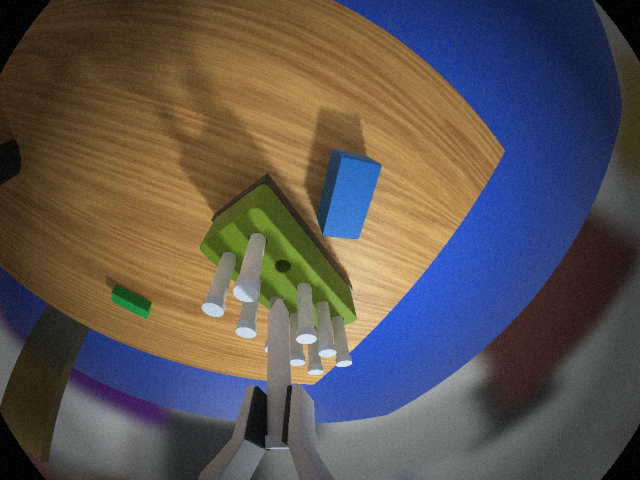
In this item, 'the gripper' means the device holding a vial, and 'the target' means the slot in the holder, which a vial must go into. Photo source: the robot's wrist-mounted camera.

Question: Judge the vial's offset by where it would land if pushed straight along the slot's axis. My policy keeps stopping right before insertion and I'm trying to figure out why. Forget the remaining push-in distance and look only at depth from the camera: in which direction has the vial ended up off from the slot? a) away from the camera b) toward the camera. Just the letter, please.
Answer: b

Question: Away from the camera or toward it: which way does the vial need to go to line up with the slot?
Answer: away

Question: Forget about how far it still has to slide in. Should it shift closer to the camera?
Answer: No

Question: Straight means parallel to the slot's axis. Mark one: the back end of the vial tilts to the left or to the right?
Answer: right
